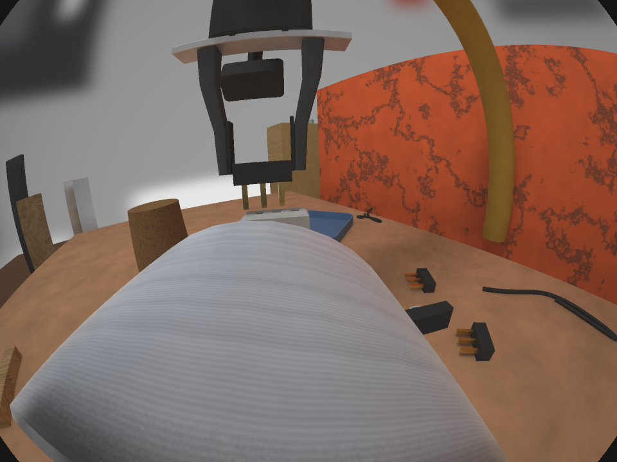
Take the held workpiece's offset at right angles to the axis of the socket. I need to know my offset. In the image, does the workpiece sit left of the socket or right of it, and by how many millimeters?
Left of it, 8 mm
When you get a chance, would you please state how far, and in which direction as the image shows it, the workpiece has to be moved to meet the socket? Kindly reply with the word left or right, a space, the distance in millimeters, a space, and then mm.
right 8 mm
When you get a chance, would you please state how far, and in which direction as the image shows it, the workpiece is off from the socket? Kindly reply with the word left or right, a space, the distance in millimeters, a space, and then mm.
left 8 mm
